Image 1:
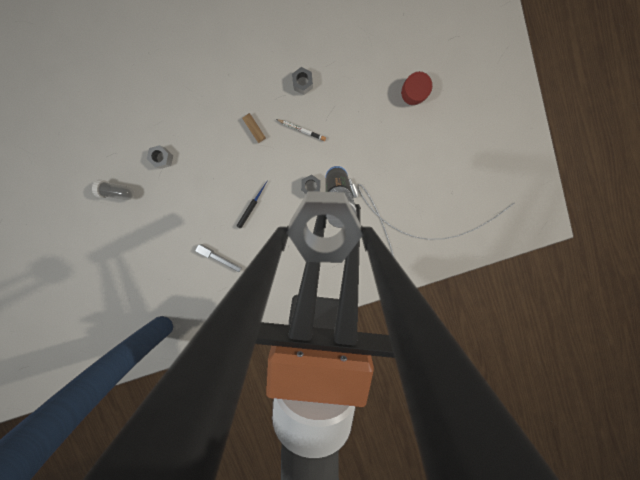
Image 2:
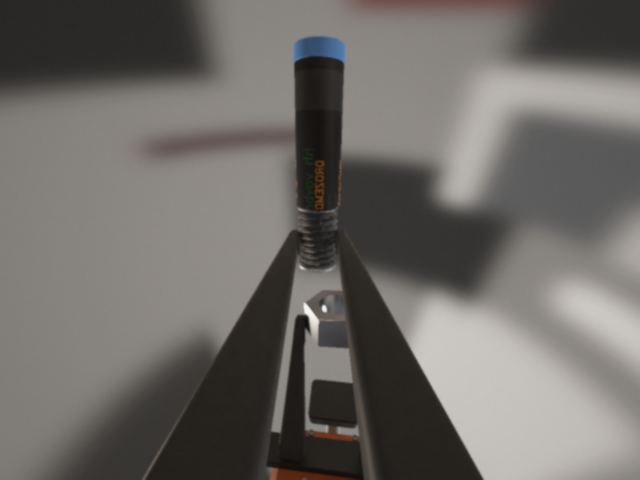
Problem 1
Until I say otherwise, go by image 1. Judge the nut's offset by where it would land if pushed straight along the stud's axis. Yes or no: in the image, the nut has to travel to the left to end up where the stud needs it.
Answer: No
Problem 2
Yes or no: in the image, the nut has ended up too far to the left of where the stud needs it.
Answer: Yes
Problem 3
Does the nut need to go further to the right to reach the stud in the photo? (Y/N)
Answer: Y
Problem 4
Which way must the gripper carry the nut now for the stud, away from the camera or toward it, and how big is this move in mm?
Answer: Away from the camera, 8 mm.
